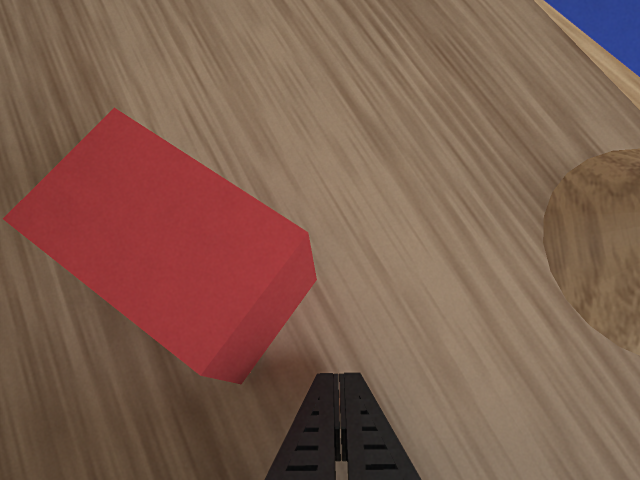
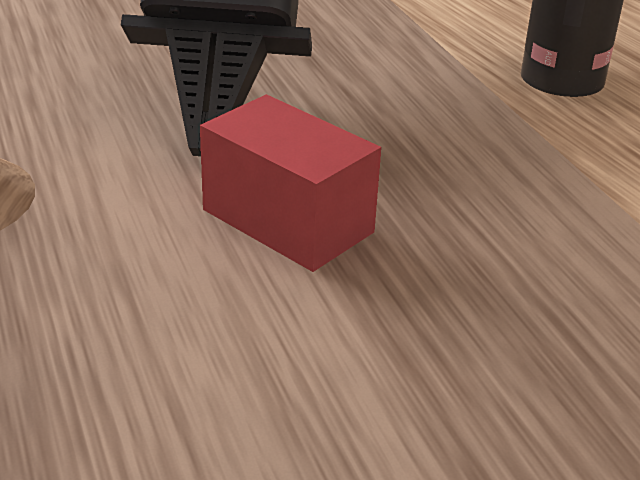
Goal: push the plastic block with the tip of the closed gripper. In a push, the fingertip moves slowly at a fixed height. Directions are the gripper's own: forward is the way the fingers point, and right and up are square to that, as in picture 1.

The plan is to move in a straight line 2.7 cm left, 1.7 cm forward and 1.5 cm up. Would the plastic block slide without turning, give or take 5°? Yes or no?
Yes

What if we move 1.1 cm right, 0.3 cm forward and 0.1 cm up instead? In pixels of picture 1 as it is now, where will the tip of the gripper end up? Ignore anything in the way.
(378, 378)

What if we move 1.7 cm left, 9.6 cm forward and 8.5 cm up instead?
(282, 31)

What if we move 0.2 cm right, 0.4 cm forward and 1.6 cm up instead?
(344, 332)
